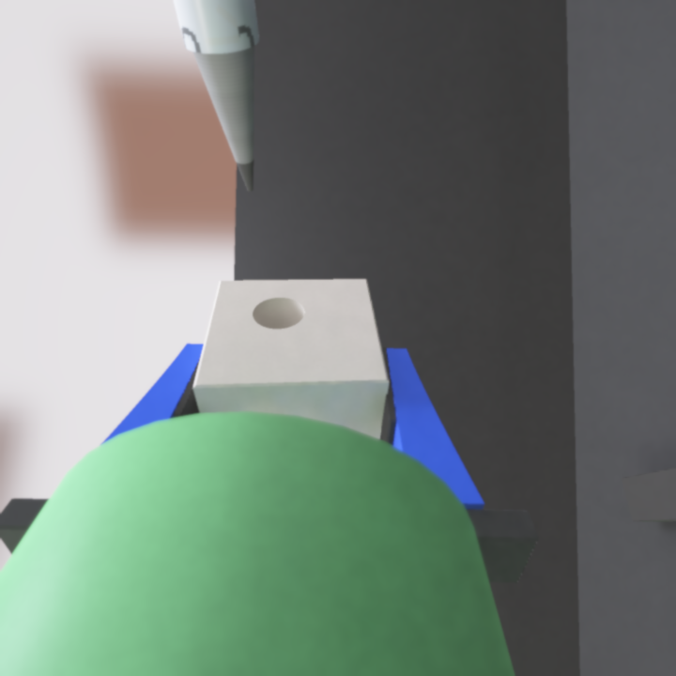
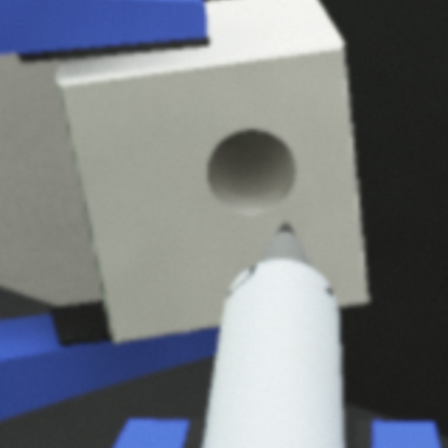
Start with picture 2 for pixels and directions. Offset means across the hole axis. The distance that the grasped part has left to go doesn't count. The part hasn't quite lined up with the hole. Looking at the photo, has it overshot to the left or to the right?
It has overshot to the right.
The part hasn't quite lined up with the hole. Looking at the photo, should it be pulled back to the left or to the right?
It should be pulled back to the left.
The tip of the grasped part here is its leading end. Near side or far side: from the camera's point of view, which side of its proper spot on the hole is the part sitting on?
Near side
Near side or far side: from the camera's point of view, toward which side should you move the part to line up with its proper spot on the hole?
Far side
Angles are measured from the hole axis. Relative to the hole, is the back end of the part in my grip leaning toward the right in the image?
No
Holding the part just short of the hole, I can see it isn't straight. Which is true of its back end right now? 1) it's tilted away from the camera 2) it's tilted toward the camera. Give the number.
2
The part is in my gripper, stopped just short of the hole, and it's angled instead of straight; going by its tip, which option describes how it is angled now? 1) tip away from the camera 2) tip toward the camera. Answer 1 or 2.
1
